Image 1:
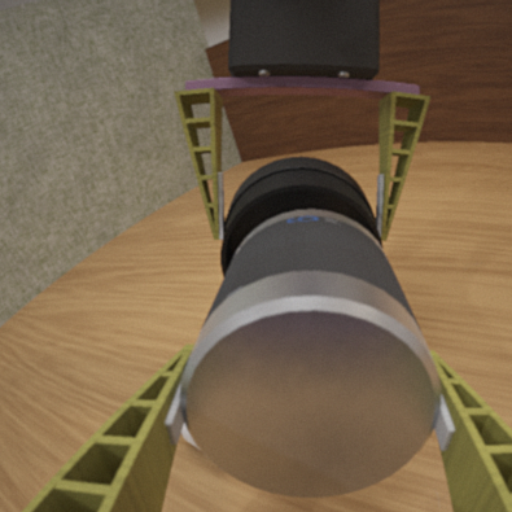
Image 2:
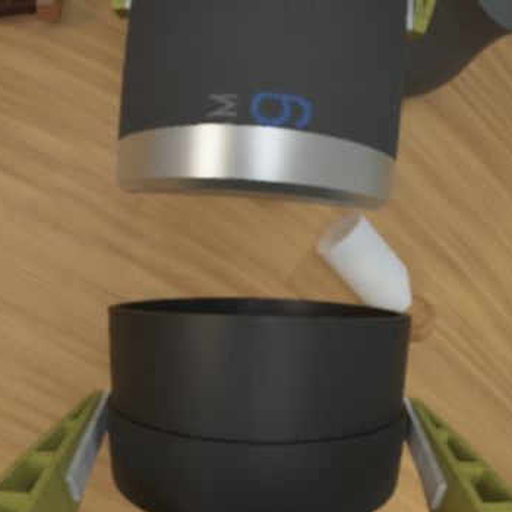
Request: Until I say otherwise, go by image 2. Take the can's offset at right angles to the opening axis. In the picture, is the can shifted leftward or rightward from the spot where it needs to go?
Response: It's shifted leftward.

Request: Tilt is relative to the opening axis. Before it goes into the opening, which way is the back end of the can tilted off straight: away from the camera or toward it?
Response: The back end is tilted 8° toward the camera.

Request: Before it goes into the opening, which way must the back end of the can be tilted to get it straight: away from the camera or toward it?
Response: The back end must be tilted 8° away from the camera.

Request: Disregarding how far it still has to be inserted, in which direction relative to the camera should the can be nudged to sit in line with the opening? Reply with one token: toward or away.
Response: away

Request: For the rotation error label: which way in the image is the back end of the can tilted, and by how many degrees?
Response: Right, 3°
